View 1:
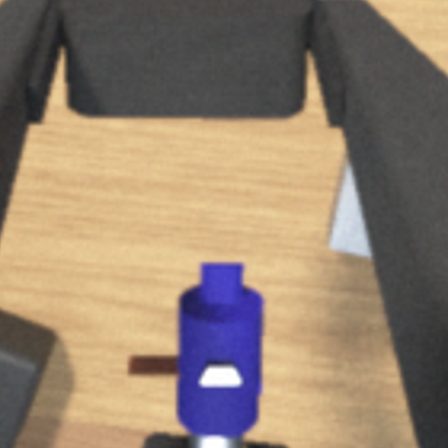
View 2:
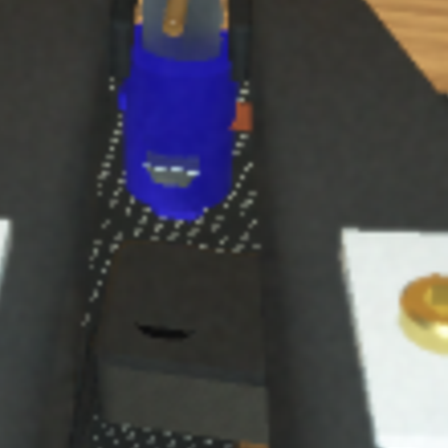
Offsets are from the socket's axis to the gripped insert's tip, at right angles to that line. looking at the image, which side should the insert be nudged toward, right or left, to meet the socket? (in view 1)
right
